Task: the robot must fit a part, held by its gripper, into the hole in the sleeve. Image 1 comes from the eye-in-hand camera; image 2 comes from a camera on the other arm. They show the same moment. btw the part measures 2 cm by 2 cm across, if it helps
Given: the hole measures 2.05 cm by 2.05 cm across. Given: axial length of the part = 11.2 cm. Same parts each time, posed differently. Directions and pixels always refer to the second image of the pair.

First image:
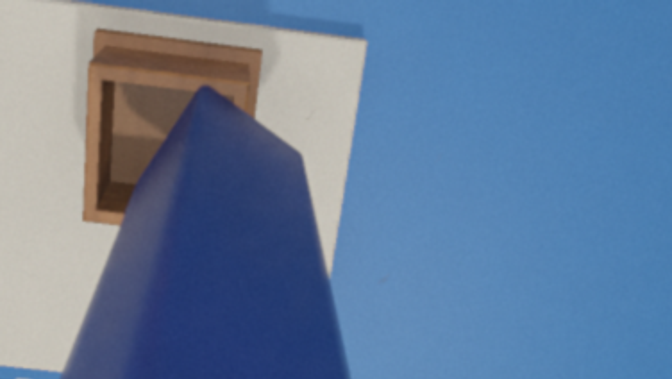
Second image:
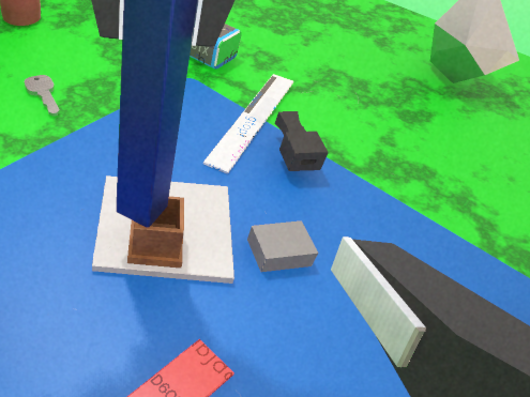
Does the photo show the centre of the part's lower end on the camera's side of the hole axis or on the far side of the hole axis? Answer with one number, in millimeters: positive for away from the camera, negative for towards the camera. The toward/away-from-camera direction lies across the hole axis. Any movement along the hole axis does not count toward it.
+1.3
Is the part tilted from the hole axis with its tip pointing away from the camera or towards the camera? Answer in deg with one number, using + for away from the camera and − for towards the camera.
0
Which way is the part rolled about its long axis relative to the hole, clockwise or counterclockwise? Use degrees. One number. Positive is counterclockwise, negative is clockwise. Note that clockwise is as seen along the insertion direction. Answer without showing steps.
-29
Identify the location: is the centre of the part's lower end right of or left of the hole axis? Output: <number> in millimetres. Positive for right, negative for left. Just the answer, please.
-9.3
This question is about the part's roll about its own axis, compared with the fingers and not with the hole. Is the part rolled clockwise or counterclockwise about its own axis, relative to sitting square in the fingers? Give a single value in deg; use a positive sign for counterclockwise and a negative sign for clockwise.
-29
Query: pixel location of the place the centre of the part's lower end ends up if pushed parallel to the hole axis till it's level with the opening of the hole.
(141, 208)
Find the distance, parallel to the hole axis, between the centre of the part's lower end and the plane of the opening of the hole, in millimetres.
0.1 mm

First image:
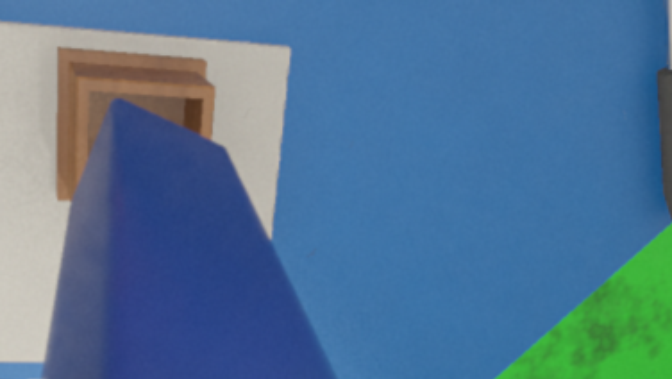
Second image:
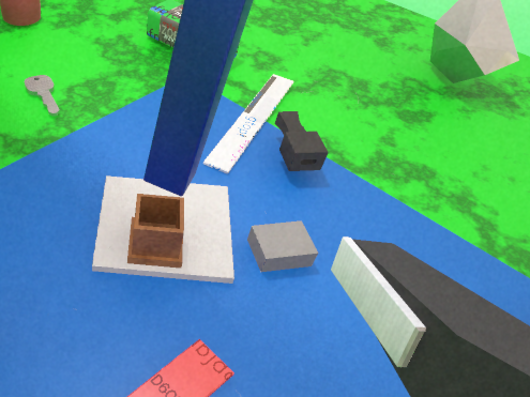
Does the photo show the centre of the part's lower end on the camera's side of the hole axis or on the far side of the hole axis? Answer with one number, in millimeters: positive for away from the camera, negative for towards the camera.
-0.4
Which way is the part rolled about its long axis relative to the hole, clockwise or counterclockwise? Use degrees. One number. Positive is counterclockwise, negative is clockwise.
-20
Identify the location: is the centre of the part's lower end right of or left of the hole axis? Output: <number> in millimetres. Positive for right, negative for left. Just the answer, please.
+2.5
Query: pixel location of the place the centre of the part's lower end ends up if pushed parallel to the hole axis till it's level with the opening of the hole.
(164, 213)
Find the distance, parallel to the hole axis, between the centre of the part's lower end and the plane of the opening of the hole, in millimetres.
25.7 mm
